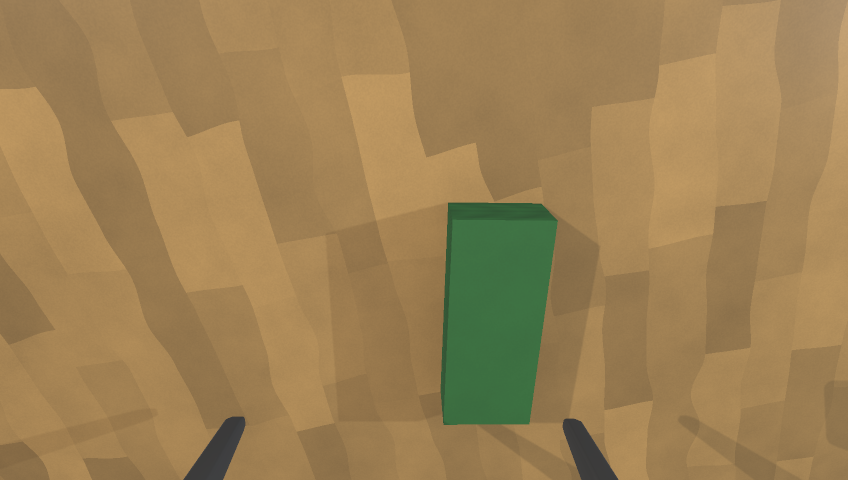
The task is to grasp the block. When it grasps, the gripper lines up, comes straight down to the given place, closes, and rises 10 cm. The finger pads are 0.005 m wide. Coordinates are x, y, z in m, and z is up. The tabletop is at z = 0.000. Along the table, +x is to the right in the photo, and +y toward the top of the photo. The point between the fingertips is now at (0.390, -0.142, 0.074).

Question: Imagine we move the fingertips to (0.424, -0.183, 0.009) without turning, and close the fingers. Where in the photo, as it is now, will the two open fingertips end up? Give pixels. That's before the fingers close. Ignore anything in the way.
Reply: (375, 384) and (578, 386)

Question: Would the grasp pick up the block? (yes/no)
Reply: yes

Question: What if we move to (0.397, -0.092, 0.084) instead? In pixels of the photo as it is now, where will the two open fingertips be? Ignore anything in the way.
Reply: (225, 294) and (624, 300)

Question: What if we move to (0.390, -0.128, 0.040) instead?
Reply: (271, 324) and (539, 328)
